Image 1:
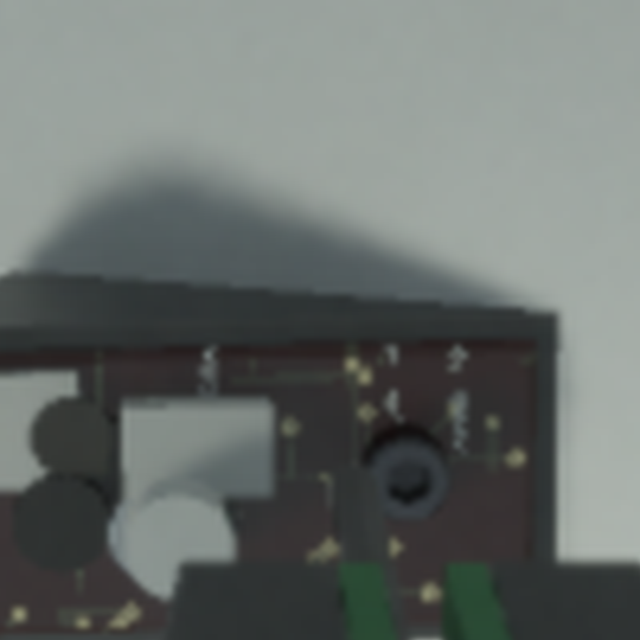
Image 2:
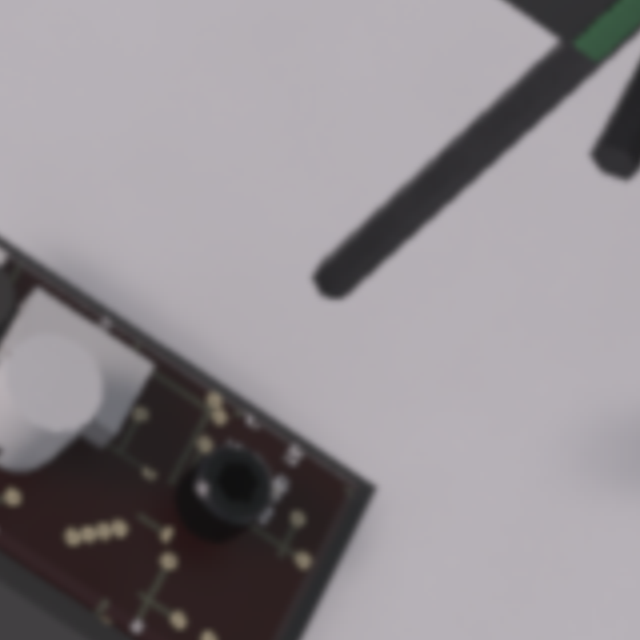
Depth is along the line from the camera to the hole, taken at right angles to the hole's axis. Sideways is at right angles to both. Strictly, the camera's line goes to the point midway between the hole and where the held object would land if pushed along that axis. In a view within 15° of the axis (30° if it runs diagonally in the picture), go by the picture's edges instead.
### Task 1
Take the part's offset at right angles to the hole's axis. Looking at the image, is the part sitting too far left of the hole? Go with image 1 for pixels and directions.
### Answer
Yes

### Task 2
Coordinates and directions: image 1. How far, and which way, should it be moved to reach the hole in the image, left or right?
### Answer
5 mm right

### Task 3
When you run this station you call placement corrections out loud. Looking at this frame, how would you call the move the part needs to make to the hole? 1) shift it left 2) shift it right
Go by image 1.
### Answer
2

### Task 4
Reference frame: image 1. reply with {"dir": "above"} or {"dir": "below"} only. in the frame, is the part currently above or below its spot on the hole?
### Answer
{"dir": "above"}

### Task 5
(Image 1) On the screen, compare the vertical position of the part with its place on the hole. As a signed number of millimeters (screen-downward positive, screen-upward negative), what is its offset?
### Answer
-6 mm
